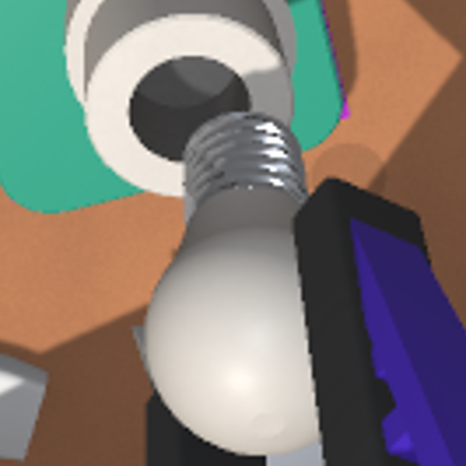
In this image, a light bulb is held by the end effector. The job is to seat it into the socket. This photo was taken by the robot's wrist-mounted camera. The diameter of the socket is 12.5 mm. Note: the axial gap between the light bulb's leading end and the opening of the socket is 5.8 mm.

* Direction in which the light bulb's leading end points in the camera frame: [0.02, -0.56, 0.83]
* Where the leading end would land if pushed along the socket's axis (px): (236, 126)
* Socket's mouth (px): (189, 110)
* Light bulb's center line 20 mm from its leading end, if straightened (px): (266, 276)
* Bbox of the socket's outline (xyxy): [128, 56, 251, 162]

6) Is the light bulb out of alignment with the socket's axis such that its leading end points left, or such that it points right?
Right
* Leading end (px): (242, 156)
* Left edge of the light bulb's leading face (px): (184, 163)
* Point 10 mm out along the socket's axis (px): (197, 161)
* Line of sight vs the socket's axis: 30 degrees
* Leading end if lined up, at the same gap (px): (194, 139)
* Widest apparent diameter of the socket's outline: 123 px
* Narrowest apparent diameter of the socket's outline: 107 px

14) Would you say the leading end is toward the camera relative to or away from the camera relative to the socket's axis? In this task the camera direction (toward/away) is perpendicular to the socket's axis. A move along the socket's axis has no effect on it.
Away

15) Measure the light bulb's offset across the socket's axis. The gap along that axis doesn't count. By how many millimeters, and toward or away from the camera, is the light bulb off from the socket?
2.8 mm away from the camera.
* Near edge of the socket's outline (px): (179, 56)

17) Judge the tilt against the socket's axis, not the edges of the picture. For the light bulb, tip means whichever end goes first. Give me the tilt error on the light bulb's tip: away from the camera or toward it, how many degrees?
Toward the camera, 7°

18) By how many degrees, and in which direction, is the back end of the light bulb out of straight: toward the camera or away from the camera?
7°, away from the camera
